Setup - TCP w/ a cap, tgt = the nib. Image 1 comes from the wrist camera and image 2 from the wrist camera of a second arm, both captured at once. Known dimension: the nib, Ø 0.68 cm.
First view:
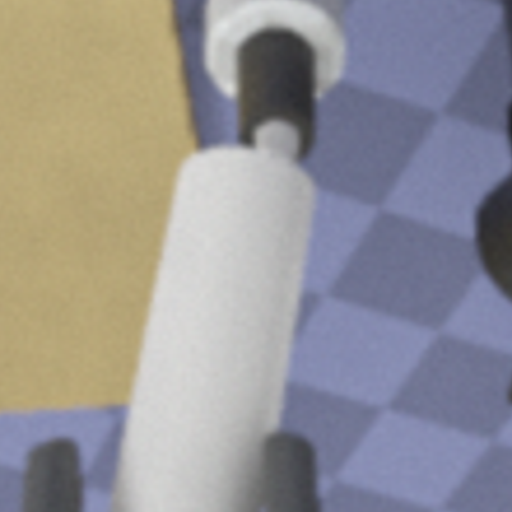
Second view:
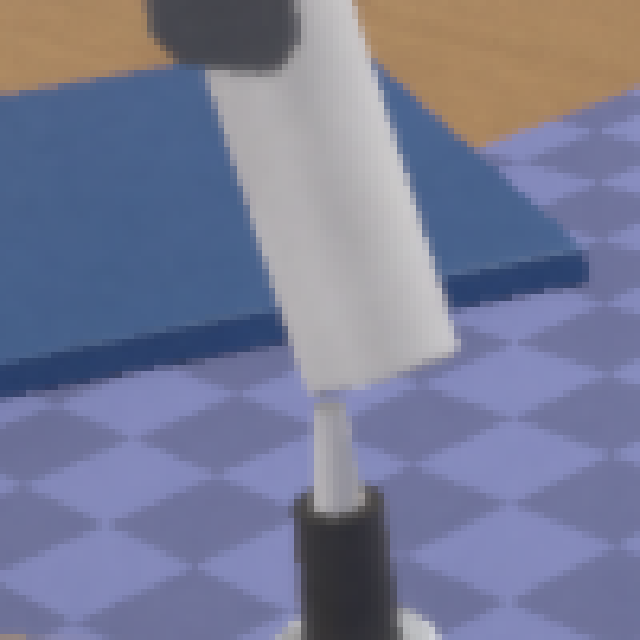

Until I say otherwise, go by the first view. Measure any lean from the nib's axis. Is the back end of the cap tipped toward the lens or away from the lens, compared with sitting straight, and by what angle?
Away from the lens, 19°

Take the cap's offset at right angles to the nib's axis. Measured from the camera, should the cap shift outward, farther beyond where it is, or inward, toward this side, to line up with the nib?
Outward

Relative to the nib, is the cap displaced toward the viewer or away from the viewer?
Toward the viewer

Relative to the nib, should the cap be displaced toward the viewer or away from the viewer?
Away from the viewer

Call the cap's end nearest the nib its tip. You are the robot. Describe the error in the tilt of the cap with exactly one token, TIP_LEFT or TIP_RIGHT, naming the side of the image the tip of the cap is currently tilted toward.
TIP_RIGHT

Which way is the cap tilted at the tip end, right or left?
Right

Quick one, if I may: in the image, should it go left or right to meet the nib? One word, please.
right

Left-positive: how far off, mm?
2.2 mm
